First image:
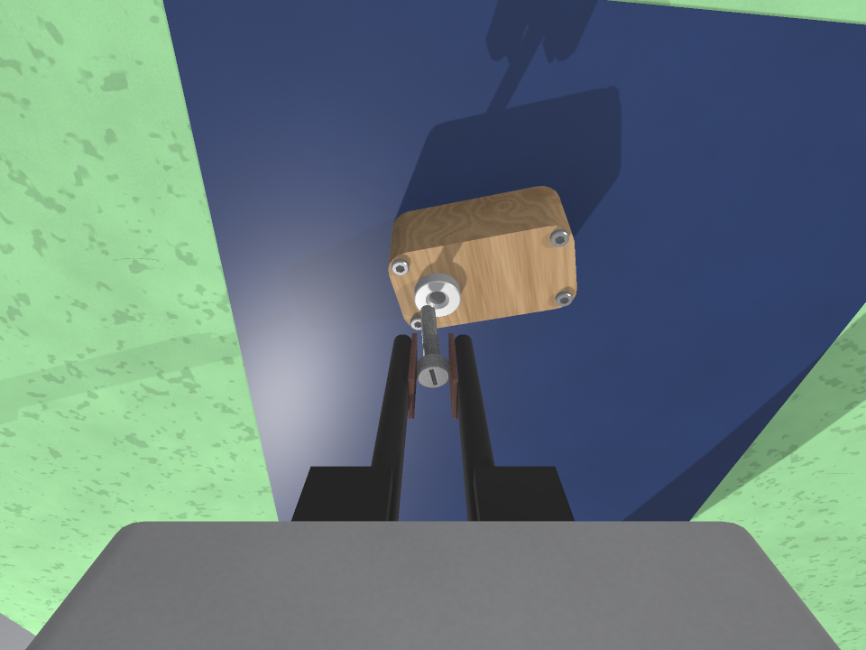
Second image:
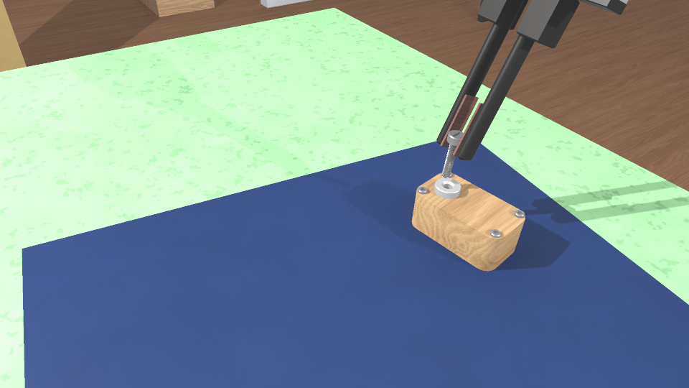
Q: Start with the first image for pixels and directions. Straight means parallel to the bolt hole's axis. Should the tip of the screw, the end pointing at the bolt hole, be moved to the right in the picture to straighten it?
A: Yes

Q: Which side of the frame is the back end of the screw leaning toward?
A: Right

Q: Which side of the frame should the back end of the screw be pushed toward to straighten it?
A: Left

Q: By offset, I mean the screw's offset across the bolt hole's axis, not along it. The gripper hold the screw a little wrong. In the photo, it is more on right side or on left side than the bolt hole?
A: Left side

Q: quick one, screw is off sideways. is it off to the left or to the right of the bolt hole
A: to the left

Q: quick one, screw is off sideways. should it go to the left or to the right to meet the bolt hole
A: to the right
